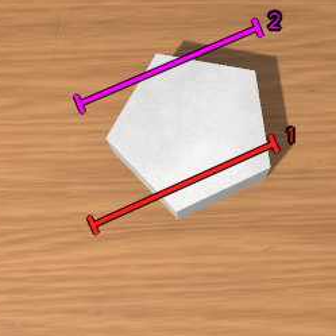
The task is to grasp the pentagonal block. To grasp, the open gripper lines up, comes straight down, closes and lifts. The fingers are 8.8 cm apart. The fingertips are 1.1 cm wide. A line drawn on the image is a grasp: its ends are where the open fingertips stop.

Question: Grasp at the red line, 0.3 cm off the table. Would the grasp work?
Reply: Yes.
